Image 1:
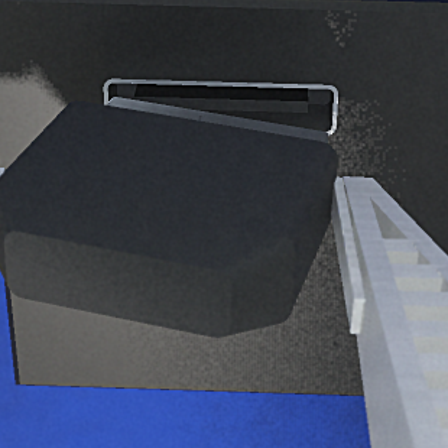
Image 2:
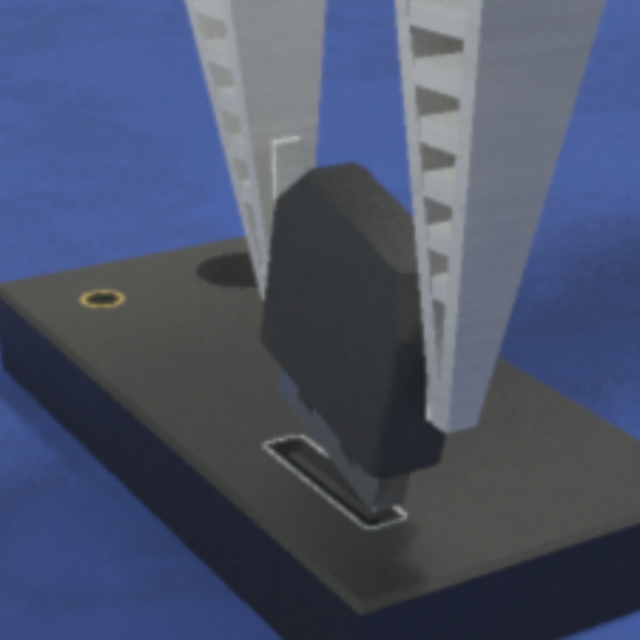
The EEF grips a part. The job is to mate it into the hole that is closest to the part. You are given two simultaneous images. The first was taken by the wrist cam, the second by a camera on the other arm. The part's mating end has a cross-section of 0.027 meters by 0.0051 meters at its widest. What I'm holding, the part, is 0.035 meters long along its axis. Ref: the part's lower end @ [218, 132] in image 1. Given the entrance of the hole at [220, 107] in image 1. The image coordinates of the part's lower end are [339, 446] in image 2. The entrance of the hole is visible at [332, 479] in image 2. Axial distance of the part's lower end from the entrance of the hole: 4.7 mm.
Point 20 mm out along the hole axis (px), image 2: [332, 340]
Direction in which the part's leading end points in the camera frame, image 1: [0.27, -0.51, 0.82]
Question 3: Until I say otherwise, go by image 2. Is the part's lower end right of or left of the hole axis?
Right
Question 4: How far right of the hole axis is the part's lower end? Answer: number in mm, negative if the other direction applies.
0.9
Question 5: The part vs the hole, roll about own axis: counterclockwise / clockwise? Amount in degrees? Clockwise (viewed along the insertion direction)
Clockwise, 2 degrees
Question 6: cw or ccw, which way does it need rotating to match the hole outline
ccw
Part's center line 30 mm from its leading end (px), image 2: [372, 249]
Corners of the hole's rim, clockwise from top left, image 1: [107, 82], [334, 89], [331, 131], [109, 125]
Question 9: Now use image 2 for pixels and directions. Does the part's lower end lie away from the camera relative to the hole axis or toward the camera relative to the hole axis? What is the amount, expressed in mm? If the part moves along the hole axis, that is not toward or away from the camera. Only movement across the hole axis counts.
Away, 0.5 mm
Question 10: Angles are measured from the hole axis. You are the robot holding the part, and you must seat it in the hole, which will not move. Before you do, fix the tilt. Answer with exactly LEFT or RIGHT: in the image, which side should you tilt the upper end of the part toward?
LEFT
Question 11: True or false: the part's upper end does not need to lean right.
true
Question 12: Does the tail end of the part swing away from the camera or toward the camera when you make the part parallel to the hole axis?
Away
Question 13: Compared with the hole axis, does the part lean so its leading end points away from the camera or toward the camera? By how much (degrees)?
Away, 12 degrees
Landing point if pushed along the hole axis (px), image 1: [220, 115]
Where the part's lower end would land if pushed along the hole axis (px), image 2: [338, 478]
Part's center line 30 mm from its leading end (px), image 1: [132, 260]
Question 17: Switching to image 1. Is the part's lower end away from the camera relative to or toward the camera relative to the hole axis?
Away
